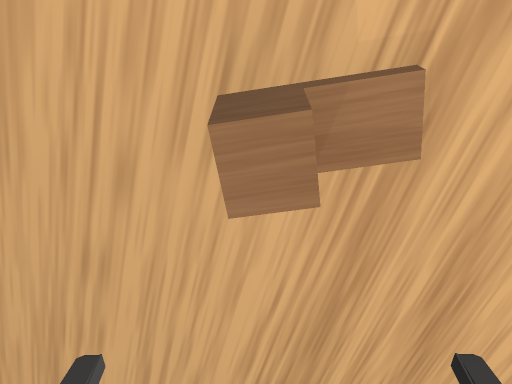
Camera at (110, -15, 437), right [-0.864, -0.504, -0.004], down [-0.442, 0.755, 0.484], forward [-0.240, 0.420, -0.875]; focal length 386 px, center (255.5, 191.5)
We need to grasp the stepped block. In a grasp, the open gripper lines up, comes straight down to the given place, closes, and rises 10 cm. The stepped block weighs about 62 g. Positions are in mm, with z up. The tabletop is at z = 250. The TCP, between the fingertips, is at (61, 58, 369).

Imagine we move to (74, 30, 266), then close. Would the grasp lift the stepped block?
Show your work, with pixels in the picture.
Open fingertips: (176, 123) and (376, 121)
Their height above the table: 16 mm
Way in: clear.
The fingers overlap it by 27 mm from their tips.
Width at the pads: 41 mm
Once gripped, the pads press on it about 5° from head-on.
Weight: about 62 g
Center of mass: (291, 140), 17 mm horizontally from the middle of where it's gripped
The pads can hold that.
Answer: Yes
